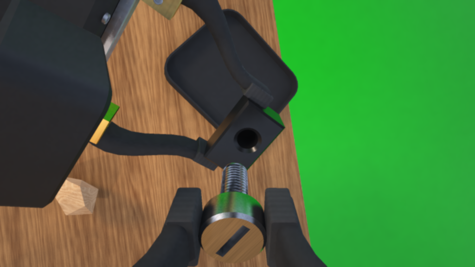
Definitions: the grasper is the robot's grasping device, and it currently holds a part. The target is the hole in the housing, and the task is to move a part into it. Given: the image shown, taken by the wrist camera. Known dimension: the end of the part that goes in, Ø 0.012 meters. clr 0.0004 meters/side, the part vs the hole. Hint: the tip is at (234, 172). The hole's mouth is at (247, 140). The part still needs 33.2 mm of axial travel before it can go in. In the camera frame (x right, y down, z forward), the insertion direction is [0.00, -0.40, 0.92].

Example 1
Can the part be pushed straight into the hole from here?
Not yet. Move the part 0.0074 m right and 0.0010 m towards the camera. Then slide it straight in.
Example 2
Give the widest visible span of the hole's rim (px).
21
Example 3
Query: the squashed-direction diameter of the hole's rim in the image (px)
19
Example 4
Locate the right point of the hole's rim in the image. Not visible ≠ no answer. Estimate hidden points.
(258, 140)
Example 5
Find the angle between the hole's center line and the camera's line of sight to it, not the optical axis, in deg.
25
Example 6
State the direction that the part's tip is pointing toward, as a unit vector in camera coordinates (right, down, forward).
[0.01, -0.42, 0.91]
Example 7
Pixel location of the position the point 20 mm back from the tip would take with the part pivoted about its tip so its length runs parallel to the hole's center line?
(234, 199)
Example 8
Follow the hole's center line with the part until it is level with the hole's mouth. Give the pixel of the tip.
(235, 142)
